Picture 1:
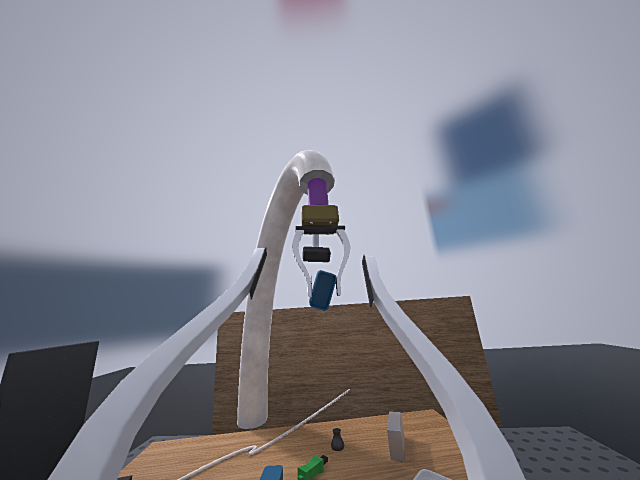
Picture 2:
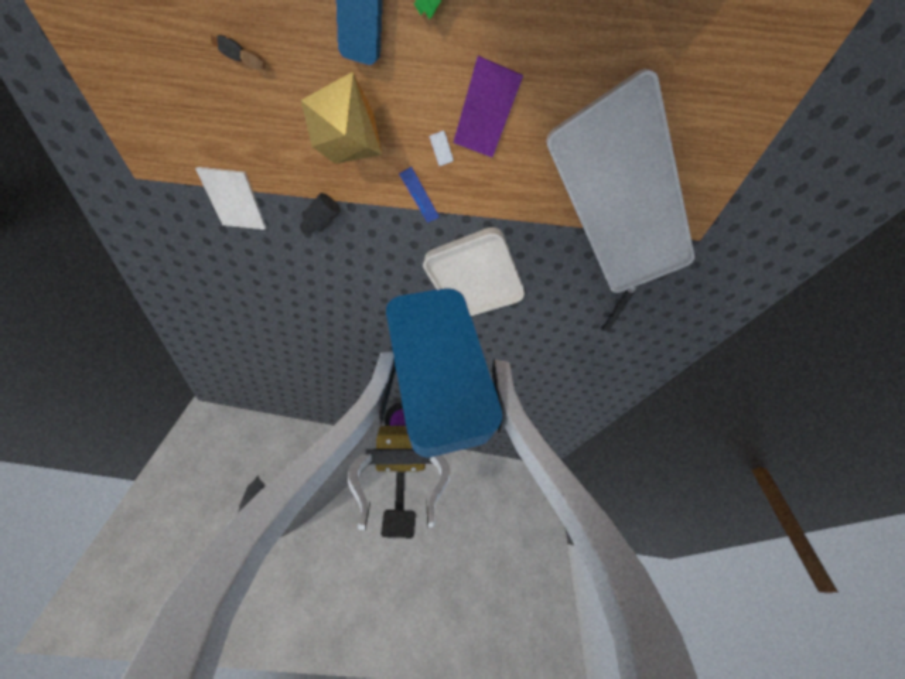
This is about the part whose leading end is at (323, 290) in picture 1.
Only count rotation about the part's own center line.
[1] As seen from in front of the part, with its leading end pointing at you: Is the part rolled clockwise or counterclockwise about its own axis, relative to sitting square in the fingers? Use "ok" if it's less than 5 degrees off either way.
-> clockwise
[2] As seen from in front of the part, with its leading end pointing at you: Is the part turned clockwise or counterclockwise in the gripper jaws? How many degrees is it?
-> clockwise, 17 degrees
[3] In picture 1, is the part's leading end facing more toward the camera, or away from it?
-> toward
